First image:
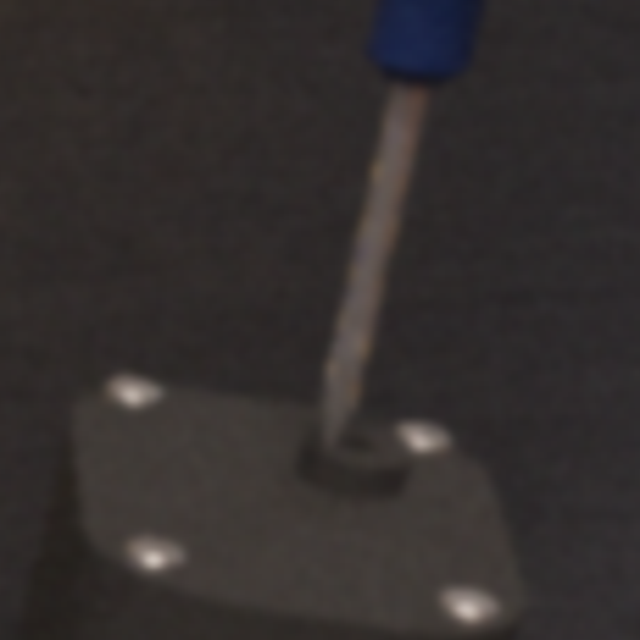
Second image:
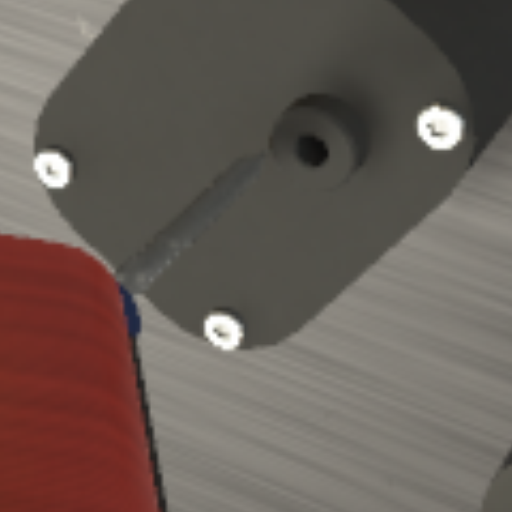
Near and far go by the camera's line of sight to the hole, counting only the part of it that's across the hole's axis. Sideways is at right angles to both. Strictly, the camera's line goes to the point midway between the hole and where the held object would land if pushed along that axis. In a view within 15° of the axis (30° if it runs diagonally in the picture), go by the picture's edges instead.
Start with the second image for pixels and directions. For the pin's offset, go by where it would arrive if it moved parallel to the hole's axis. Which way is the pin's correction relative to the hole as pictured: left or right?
Right
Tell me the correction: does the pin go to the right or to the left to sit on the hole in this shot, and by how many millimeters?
To the right, 3.2 millimeters
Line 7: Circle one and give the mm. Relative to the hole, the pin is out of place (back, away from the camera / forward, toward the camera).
Back, away from the camera, 3.8 mm
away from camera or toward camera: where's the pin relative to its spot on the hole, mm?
away from camera, 3.8 mm
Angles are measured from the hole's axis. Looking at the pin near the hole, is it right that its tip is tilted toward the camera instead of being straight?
No
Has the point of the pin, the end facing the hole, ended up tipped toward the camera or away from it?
Away from it
